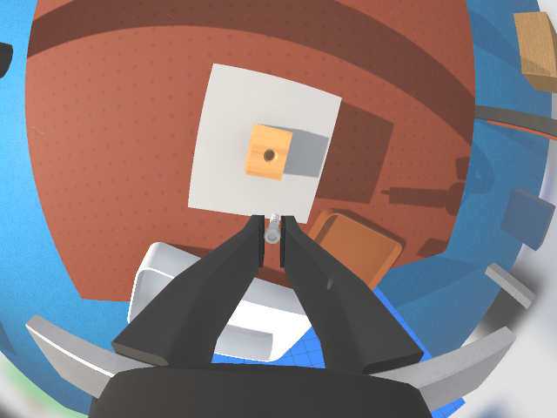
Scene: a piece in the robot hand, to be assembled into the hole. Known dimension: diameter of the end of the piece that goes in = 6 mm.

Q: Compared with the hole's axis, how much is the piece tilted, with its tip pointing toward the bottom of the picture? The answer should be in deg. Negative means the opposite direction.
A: +2
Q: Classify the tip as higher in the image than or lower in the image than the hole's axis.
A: lower
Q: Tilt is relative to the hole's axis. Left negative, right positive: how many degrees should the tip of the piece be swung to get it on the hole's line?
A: -14°
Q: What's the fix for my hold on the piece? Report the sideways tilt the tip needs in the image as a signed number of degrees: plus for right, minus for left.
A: -14°
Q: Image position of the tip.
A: (275, 217)
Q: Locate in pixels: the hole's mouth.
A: (270, 155)
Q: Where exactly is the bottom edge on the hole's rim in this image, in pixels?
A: (270, 161)
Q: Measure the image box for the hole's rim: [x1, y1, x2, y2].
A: [265, 150, 275, 161]
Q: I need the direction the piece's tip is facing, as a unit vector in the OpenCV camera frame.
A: [0.04, -0.36, 0.93]
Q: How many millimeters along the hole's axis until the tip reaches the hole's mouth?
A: Hard to tell from nearly end-on: roughly 0 to 15 mm. A side view would help.
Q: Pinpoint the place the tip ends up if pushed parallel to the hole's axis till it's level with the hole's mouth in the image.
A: (272, 210)
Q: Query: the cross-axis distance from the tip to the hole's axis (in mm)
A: 39.4 mm
